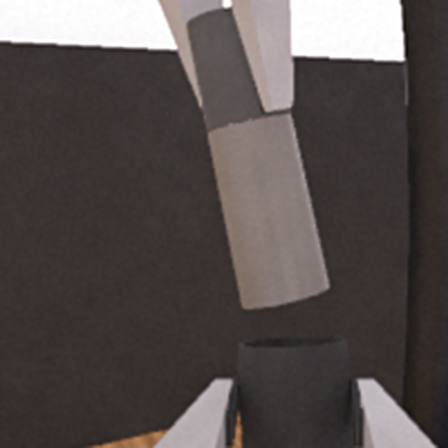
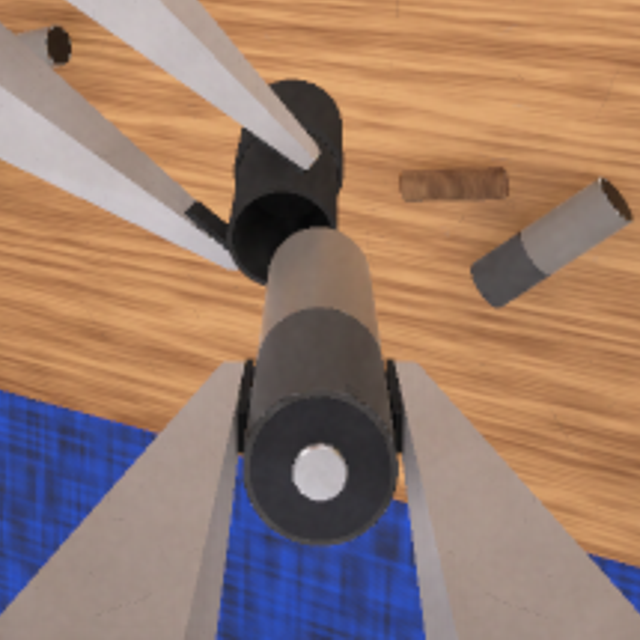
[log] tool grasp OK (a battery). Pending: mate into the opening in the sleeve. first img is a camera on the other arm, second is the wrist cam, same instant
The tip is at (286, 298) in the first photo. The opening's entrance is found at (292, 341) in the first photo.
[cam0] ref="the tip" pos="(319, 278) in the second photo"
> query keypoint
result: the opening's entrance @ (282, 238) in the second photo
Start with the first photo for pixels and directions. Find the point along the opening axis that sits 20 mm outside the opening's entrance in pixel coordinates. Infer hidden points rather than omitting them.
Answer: (289, 248)
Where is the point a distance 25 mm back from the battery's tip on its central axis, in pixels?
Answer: (264, 192)
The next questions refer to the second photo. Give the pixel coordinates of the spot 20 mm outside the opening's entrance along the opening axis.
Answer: (277, 292)
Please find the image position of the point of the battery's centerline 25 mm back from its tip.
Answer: (319, 328)
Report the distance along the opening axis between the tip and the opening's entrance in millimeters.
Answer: 8.9 mm
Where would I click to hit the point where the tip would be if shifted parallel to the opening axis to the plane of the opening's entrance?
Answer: (319, 254)
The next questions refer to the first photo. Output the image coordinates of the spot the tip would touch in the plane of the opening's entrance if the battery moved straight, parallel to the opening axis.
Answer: (287, 338)
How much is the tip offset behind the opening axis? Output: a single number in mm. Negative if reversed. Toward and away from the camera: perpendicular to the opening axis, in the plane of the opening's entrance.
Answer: +8.7
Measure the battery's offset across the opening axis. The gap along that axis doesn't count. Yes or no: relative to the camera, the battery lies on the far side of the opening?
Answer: Yes
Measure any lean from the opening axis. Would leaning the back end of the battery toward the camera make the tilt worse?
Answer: Yes
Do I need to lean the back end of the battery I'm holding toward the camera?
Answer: No.
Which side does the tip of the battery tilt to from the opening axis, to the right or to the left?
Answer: Right
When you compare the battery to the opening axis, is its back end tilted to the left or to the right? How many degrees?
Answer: 10 deg left
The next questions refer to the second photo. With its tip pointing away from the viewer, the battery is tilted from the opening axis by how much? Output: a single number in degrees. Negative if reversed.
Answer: +12
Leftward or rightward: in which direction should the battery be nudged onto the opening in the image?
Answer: Leftward
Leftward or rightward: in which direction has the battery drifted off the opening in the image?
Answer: Rightward
